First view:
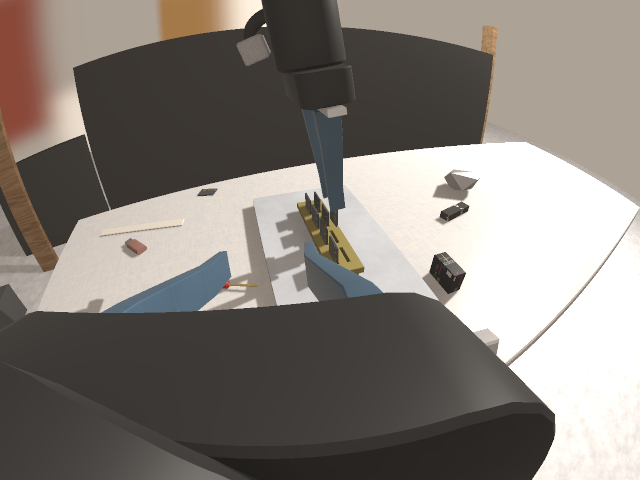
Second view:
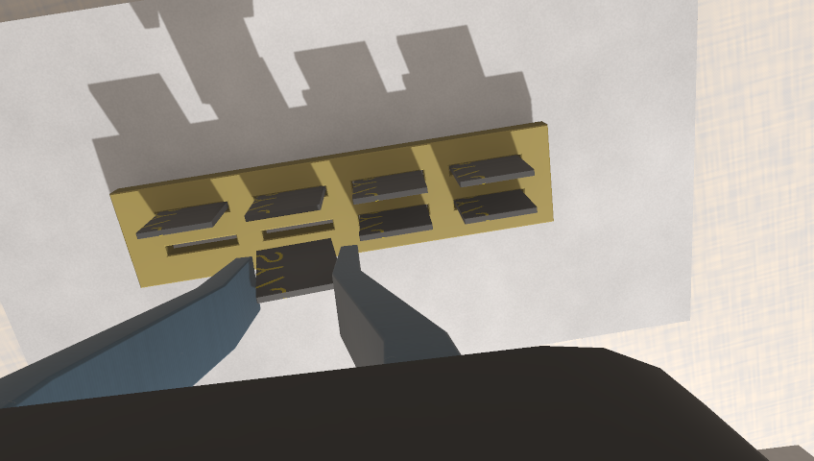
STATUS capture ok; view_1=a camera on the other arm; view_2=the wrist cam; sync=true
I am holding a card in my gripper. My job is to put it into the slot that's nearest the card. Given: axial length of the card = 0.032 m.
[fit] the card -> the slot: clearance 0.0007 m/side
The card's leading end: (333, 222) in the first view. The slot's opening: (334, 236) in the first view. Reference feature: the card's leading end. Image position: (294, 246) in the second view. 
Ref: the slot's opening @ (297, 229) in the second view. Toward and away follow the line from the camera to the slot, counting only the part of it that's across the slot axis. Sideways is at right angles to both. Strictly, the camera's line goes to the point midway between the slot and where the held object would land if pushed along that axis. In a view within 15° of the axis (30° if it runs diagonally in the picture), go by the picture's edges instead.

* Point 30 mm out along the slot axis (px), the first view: (334, 214)
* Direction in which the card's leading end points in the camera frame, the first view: [-0.01, 0.90, 0.44]
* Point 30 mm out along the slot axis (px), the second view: (286, 262)
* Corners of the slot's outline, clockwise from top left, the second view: (261, 231), (332, 219), (334, 228), (263, 240)
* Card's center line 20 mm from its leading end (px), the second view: (298, 273)
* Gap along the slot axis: 18 mm
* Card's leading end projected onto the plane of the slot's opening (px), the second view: (300, 228)
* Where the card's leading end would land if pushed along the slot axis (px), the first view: (333, 235)
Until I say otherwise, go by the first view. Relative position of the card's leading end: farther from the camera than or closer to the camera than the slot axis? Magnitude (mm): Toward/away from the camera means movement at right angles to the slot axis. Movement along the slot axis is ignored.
1 mm farther
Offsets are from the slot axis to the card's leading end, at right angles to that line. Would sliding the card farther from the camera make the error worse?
Yes
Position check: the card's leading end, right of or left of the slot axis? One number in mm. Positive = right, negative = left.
-1
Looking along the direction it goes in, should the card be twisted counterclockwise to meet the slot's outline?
Yes.
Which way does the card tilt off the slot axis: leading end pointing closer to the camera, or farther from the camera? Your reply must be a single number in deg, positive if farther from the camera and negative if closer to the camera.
-10
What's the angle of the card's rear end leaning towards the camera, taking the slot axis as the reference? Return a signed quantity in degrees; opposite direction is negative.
-10
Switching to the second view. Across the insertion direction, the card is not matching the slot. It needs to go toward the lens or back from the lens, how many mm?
Back from the lens, 1 mm.
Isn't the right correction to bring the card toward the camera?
No
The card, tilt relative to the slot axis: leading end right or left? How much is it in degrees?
10 deg left
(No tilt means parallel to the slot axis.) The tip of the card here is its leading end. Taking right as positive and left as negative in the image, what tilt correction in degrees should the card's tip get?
10°
